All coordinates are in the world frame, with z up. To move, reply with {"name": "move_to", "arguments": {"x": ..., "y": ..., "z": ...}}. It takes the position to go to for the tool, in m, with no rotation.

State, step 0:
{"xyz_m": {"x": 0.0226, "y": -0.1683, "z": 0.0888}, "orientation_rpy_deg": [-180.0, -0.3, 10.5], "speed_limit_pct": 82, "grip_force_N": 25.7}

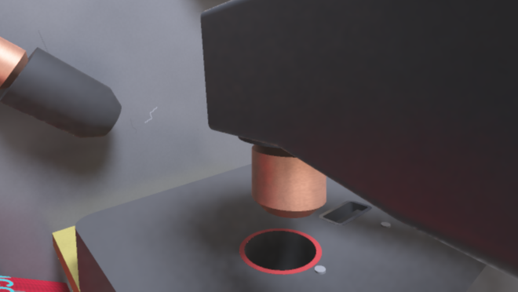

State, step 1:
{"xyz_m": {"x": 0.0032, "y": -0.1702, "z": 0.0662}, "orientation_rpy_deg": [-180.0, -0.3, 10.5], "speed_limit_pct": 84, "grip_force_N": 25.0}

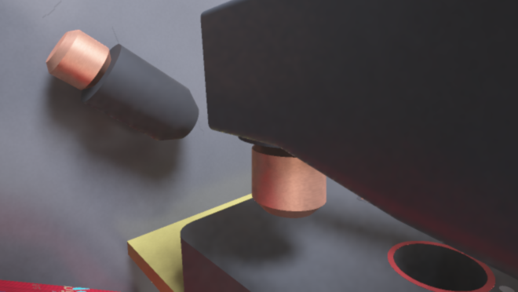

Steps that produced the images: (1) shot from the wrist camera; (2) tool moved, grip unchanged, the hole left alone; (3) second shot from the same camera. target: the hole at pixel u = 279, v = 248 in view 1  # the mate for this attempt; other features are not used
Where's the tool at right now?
{"x": 0.0032, "y": -0.1702, "z": 0.0662}
